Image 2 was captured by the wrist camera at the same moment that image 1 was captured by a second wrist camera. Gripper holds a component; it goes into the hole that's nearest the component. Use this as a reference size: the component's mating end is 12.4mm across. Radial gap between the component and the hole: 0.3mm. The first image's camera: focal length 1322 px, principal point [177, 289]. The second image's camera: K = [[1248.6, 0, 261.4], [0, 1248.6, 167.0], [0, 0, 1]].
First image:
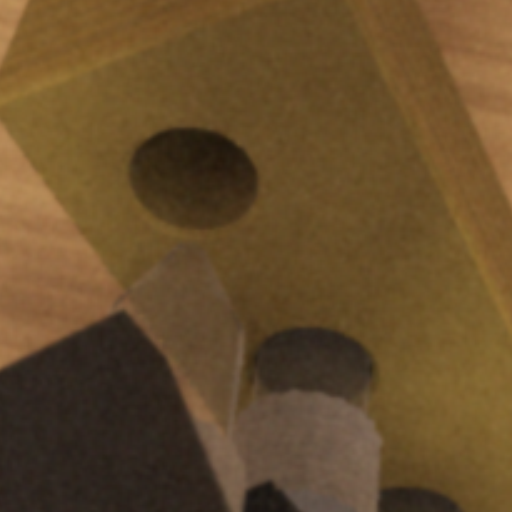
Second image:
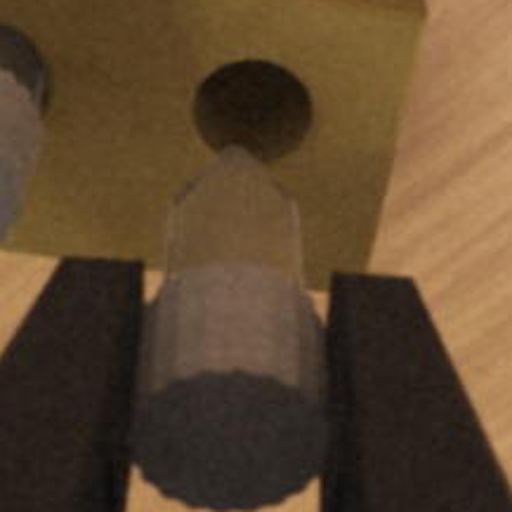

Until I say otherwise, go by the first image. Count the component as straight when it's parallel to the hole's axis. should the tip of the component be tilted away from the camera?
no
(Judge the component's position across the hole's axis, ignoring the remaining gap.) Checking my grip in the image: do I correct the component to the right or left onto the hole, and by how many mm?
Left, 1.1 mm
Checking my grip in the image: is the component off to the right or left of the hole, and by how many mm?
Right, 1.1 mm
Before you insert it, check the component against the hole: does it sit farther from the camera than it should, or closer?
Farther
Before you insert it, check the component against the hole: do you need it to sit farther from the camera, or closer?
Closer
